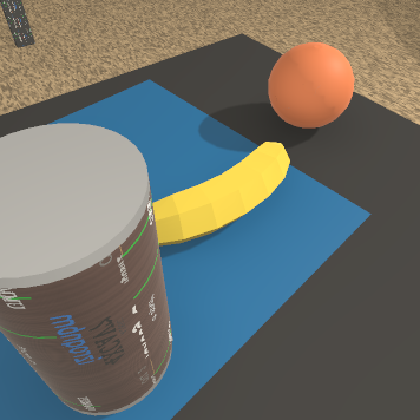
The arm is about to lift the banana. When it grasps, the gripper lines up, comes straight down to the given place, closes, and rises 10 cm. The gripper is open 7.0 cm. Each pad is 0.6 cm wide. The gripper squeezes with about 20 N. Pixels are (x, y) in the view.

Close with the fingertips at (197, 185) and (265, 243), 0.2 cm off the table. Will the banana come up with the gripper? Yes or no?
Yes
